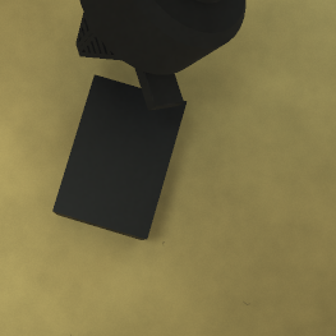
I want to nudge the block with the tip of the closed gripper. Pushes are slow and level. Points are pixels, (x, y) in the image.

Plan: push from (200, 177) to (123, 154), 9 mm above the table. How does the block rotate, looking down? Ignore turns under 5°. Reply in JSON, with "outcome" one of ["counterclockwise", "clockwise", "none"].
{"outcome": "counterclockwise"}
